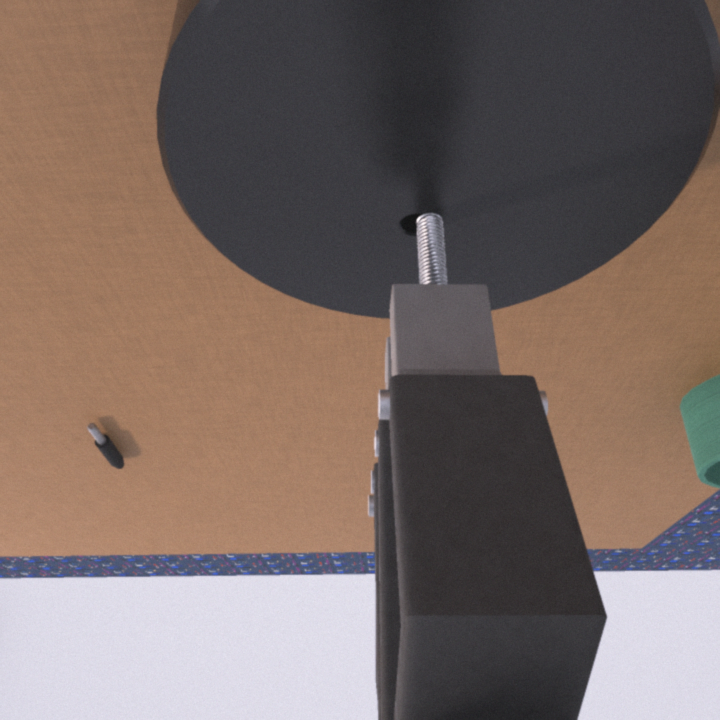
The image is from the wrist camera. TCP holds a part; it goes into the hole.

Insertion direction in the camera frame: [0.00, -0.87, 0.49]

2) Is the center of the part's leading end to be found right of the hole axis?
Yes

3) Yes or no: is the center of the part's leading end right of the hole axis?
Yes
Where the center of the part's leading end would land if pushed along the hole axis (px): (429, 220)
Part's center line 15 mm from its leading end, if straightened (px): (433, 274)

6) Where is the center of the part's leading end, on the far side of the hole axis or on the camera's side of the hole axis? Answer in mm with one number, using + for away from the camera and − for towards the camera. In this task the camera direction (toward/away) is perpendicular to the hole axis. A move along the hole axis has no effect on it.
-1.3

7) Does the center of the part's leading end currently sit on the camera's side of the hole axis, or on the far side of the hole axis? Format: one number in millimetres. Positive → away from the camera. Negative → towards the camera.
-1.3
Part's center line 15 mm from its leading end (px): (432, 275)
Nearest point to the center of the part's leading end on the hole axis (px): (415, 225)

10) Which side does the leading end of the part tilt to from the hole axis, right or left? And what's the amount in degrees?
0°
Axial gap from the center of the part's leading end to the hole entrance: 0.2 mm
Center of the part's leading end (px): (429, 220)
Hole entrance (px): (415, 225)
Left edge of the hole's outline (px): (400, 226)
